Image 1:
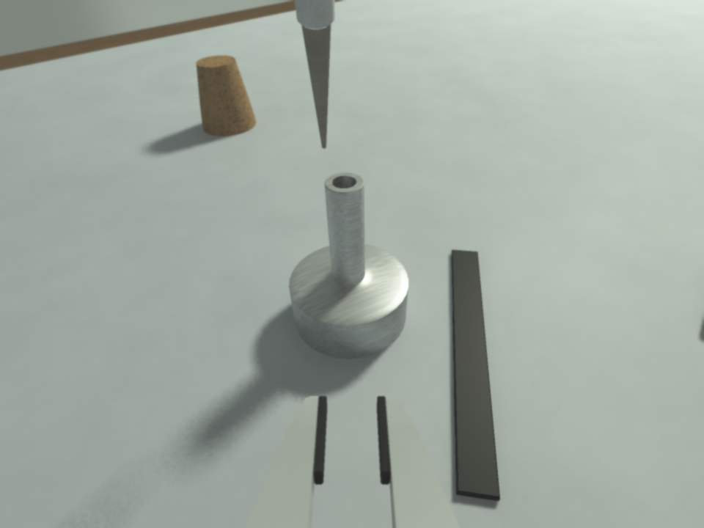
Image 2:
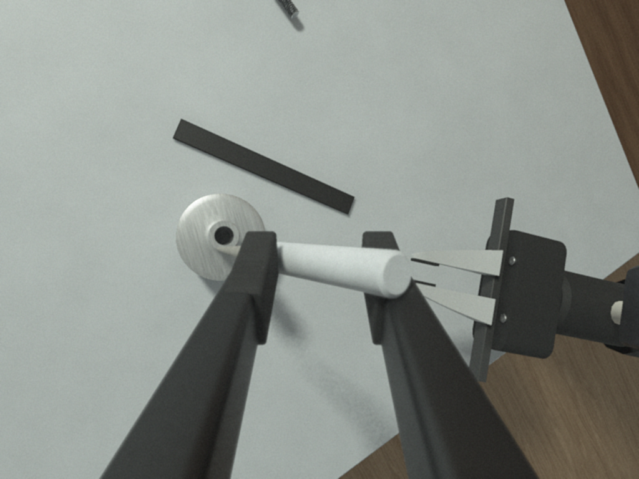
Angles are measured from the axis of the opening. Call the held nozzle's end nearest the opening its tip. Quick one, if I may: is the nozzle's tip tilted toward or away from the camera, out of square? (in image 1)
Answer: Away
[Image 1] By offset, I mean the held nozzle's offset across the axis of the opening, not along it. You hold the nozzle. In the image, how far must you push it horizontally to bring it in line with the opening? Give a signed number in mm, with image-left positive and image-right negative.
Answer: -7.3 mm
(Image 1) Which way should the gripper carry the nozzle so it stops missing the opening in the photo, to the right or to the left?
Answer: It should carry it to the right.
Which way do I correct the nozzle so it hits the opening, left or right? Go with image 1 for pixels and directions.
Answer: right
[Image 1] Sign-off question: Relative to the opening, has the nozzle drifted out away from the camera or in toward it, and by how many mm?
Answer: Out away from the camera, 1.8 mm
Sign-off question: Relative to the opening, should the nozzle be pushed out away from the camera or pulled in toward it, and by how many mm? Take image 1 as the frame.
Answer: In toward the camera, 1.8 mm
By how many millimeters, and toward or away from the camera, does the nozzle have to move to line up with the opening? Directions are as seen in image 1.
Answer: 1.8 mm toward the camera.
